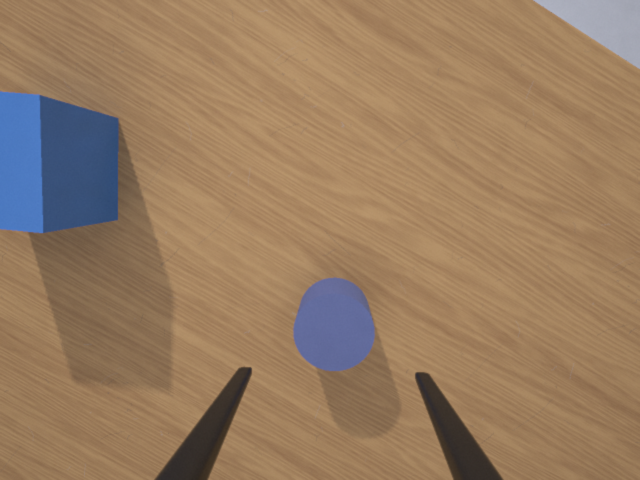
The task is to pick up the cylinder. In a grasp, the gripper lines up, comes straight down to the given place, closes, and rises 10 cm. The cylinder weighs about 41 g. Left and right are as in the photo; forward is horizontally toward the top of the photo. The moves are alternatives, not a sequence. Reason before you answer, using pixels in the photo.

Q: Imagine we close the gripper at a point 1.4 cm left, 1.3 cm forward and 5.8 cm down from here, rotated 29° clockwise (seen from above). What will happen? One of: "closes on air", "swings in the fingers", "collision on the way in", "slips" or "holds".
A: Open fingertips: [256, 269] and [361, 326]
Their height above the table: 1.8 cm
Way in: a finger hits the cylinder at [361, 339].
Answer: collision on the way in

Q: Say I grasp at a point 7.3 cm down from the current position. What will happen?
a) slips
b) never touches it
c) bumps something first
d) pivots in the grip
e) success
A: Open fingertips: [278, 311] and [389, 314]
Their height above the table: 0.3 cm
Way in: clear.
The fingers overlap it by 3.0 cm from their tips.
Width at the pads: 4.1 cm
Once gripped, the pads press on it head-on.
Weight: about 41 g
Center of mass: [334, 321], 0.1 cm horizontally from the middle of where it's gripped
The pads can hold that.
Answer: e

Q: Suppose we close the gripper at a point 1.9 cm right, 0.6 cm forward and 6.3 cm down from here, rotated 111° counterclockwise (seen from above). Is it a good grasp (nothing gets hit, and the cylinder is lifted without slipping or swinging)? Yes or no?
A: Open fingertips: [348, 255] and [387, 361]
Their height above the table: 1.3 cm
Way in: clear.
The fingers overlap it by 2.0 cm from their tips.
They only catch its edge, so the first finger pushes it aside.
Answer: No

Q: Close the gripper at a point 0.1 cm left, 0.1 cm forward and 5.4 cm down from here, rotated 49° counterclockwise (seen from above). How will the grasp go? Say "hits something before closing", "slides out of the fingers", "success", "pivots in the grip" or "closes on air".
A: Open fingertips: [292, 365] and [373, 279]
Their height above the table: 2.2 cm
Way in: clear.
The fingers overlap it by 1.1 cm from their tips.
Width at the pads: 4.1 cm
Once gripped, the pads press on it about 5° from head-on.
Weight: about 41 g
Center of mass: [334, 321], 0.2 cm horizontally from the middle of where it's gripped
The pads can hold that.
Answer: success

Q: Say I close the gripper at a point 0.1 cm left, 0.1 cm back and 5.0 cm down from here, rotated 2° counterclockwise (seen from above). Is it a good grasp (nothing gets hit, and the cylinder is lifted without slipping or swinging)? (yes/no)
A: Open fingertips: [270, 328] and [394, 328]
Their height above the table: 2.6 cm
Way in: clear.
The fingers overlap it by 0.7 cm from their tips.
Width at the pads: 4.1 cm
Once gripped, the pads press on it head-on.
Weight: about 41 g
Center of mass: [334, 321], 0.0 cm horizontally from the middle of where it's gripped
The pads can hold that.
Answer: yes

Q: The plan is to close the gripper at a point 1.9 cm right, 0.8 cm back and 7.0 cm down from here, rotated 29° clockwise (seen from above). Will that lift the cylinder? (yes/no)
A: Open fingertips: [316, 301] and [414, 355]
Their height above the table: 0.6 cm
Way in: a finger hits the cylinder at [315, 315].
Answer: no
